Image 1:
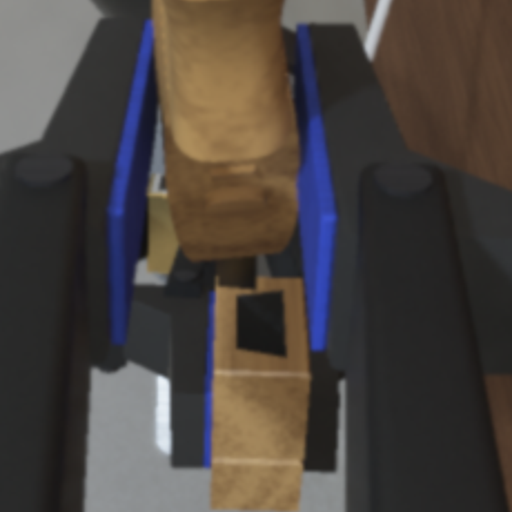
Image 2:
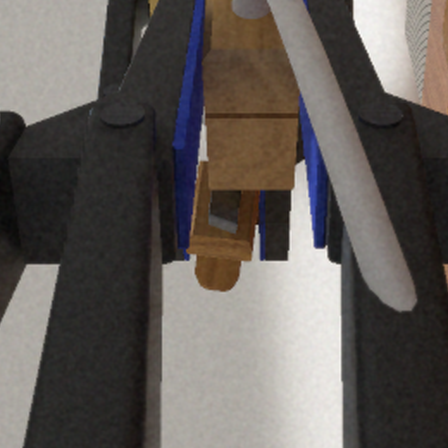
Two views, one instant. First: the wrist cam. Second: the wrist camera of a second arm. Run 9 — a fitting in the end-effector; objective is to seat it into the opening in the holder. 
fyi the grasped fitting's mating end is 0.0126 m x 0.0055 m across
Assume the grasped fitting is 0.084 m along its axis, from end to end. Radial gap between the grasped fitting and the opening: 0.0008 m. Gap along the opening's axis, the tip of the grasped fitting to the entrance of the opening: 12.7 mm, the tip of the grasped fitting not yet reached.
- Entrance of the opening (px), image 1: [260, 321]
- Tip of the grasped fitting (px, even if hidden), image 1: [233, 252]
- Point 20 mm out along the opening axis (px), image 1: [266, 214]
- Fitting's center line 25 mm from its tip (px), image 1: [228, 175]
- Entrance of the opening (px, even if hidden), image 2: [251, 141]
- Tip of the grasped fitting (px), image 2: [227, 188]
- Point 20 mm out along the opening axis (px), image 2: [251, 211]
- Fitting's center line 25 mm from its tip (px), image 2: [225, 206]
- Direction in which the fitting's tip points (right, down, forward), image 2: [0.04, -0.32, -0.95]
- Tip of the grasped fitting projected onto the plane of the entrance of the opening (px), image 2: [225, 142]
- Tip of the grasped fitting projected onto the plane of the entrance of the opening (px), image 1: [231, 319]

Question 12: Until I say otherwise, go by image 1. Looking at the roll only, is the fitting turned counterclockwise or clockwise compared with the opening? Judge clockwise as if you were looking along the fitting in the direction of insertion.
Counterclockwise

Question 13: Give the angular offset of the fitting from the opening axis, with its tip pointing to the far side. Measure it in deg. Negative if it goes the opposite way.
29

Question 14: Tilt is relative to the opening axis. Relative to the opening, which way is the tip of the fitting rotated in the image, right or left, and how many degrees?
Right, 2 degrees

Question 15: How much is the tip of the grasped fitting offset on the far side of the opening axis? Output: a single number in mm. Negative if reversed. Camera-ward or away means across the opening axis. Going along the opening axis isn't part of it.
0.2

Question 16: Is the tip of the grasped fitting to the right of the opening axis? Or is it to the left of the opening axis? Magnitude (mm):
Left, 4.5 mm

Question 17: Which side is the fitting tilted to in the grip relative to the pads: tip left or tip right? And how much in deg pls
Right, 2°
